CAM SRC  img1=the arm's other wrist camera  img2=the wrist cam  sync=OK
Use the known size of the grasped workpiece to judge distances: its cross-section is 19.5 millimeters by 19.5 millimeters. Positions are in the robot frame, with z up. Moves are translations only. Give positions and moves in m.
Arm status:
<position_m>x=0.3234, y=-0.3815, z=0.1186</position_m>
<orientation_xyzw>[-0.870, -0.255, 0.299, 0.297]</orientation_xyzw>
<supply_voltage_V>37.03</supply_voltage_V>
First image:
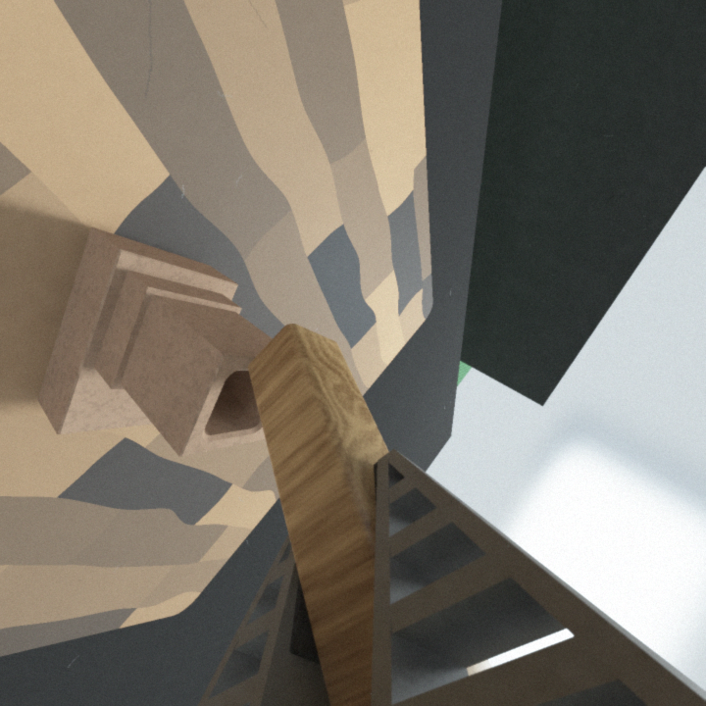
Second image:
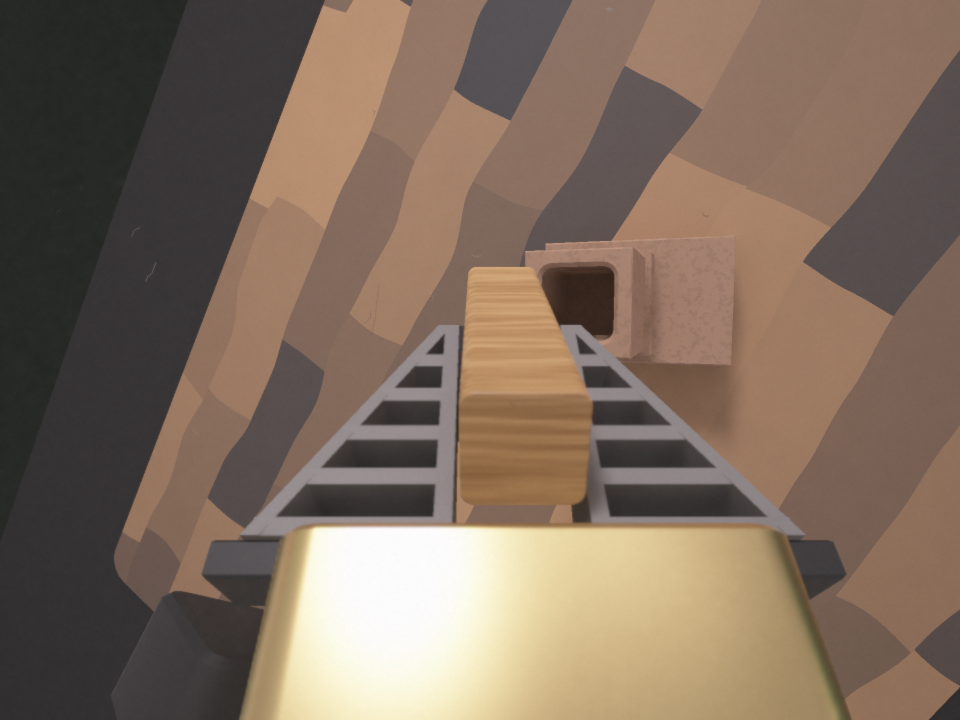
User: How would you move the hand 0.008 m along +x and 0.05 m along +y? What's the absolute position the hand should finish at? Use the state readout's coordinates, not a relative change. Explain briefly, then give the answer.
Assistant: Now at x=0.3234, y=-0.3815, z=0.1186
Move by x=0.0080, y=0.0500, z=0.0000
x: 0.3234 + 0.0080 = 0.3314
y: -0.3815 + 0.0500 = -0.3315
z: 0.1186 + 0.0000 = 0.1186
So: x=0.3314, y=-0.3315, z=0.1186
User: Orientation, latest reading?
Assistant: [-0.870, -0.255, 0.299, 0.297]
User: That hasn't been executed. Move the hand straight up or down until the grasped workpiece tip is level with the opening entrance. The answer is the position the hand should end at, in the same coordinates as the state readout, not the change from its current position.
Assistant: x=0.3234, y=-0.3815, z=0.1115
